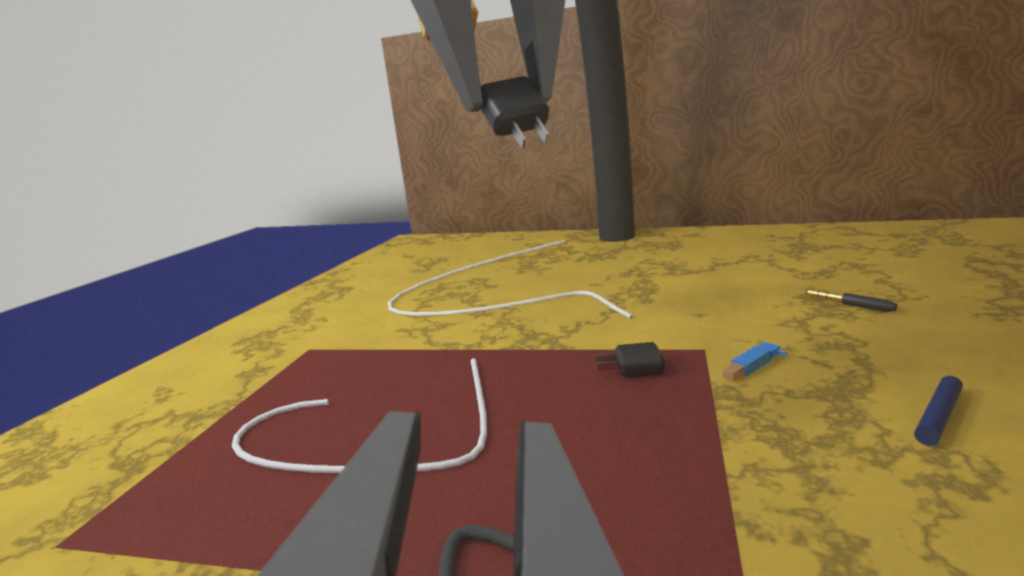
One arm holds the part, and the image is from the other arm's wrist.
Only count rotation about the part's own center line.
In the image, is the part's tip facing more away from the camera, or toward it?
toward
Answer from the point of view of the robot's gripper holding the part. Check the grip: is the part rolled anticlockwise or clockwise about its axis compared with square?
clockwise
